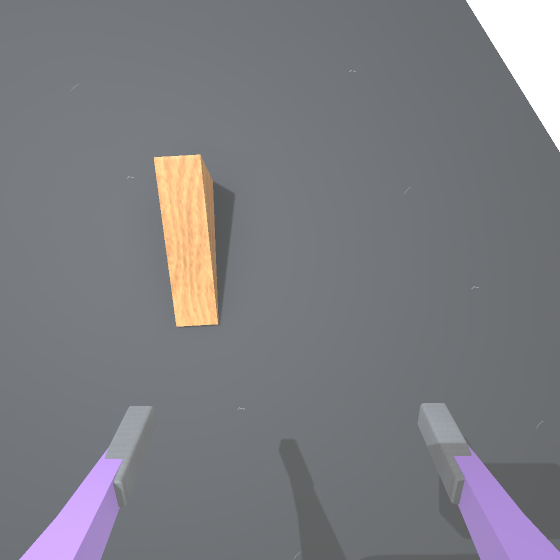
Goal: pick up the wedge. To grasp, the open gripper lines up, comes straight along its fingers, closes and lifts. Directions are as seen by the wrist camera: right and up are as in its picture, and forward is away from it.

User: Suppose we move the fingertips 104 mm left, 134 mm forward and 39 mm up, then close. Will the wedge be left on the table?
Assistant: Yes.

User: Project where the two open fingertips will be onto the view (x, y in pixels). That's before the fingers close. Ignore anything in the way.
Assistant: (62, 293) and (197, 291)
